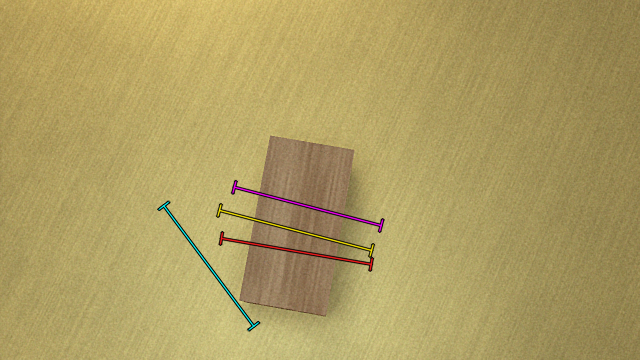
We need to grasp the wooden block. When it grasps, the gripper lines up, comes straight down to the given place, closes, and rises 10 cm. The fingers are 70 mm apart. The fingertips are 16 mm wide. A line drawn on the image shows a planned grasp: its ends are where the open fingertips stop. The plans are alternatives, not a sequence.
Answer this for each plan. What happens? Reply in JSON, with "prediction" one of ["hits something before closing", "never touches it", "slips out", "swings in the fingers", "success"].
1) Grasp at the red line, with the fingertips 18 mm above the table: {"prediction": "success"}
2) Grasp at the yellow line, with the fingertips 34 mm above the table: {"prediction": "success"}
